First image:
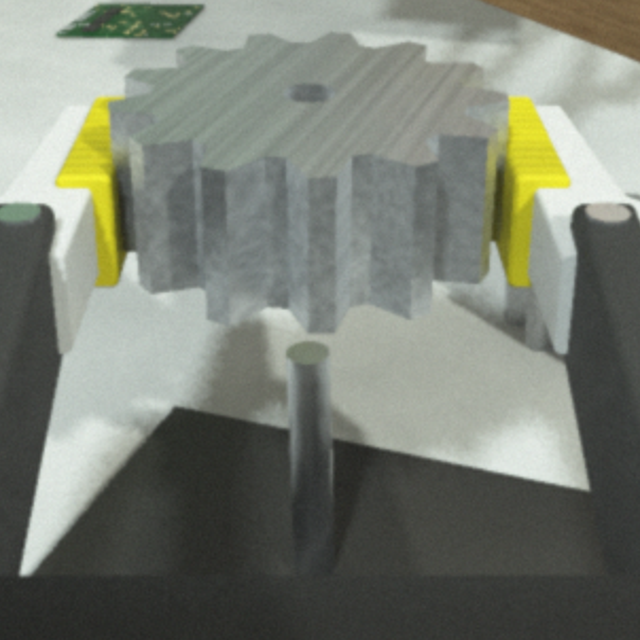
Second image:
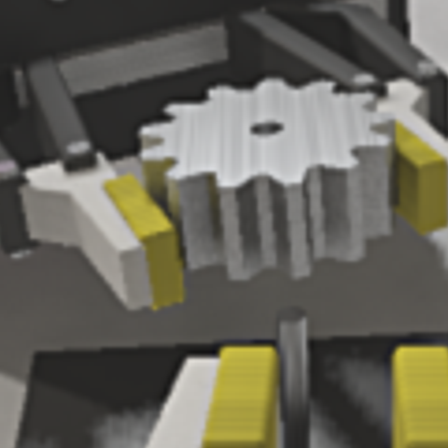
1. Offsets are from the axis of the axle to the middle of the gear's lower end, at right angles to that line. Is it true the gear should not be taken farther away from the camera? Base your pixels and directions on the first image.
No
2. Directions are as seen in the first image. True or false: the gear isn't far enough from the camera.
True
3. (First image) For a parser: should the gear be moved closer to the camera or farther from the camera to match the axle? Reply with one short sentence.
It should be moved farther from the camera.
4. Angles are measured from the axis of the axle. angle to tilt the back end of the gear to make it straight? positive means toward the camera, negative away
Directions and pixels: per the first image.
-3°
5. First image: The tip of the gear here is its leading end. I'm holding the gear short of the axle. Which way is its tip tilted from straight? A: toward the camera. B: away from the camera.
B
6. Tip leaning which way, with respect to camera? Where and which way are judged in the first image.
Away from the camera.
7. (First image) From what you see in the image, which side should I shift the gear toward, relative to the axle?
The left
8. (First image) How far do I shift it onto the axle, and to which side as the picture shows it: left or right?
0.7 mm to the left
